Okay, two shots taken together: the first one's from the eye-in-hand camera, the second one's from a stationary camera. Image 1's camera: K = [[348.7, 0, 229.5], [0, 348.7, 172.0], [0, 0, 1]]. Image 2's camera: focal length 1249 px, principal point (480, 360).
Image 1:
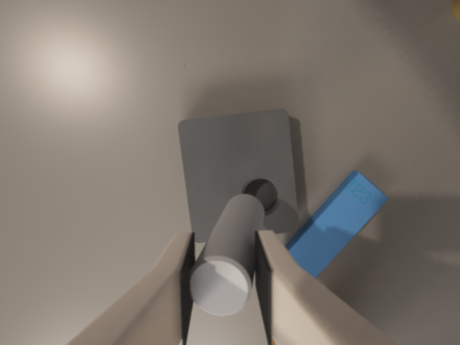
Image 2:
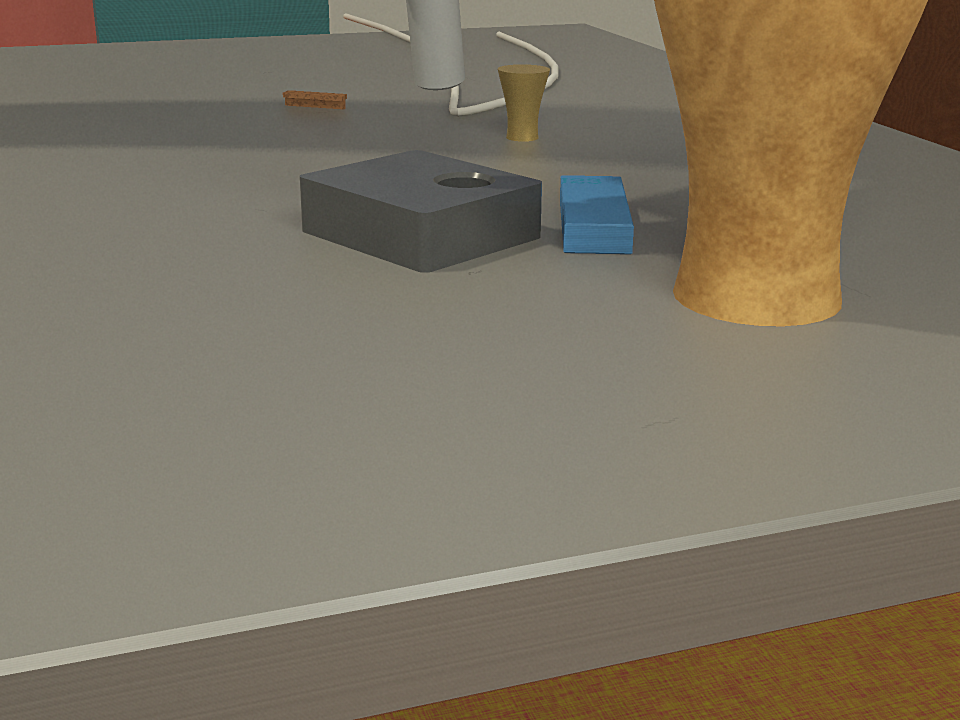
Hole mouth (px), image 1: (260, 196)
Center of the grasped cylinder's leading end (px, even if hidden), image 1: (244, 212)
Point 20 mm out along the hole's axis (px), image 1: (265, 203)
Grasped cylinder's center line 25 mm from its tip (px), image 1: (238, 232)
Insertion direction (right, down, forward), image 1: [-0.02, -0.11, 0.99]
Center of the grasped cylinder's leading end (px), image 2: (440, 82)
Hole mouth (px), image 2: (464, 179)
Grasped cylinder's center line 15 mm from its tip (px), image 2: (436, 40)
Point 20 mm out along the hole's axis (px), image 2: (464, 125)
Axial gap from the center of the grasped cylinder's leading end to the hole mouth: 36.8 mm
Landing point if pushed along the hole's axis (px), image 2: (440, 184)
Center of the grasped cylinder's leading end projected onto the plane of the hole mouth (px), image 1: (240, 197)

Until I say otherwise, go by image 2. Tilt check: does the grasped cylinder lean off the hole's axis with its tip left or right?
Right

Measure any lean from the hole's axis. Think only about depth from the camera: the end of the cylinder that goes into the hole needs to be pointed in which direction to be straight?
Toward the camera

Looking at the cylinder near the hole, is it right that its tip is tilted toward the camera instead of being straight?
No

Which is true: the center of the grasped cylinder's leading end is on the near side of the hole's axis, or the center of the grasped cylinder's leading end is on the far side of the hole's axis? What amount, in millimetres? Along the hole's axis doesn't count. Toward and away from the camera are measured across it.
7.4 mm to the near side

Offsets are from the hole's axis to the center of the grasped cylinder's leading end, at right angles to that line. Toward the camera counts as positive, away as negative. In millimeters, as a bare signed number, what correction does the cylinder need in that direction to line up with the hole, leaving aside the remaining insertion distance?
-7.4
